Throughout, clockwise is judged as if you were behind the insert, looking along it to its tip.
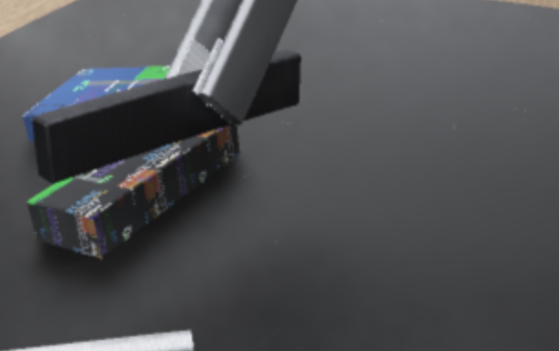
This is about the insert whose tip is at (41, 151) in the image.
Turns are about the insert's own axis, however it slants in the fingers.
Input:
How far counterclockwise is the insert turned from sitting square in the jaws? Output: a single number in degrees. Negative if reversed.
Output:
11
